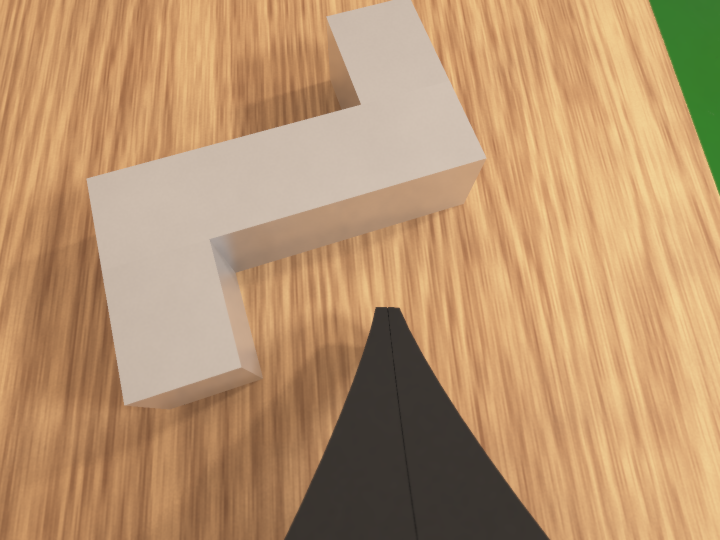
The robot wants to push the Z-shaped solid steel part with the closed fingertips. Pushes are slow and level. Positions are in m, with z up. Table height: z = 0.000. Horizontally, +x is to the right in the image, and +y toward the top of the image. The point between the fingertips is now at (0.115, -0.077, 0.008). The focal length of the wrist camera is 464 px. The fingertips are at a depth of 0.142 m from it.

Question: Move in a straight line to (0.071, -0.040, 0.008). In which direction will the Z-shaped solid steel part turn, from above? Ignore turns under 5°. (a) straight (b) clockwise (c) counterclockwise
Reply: b

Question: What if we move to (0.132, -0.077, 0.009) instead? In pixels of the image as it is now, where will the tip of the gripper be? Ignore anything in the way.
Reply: (441, 324)

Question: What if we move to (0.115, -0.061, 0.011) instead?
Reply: (386, 271)
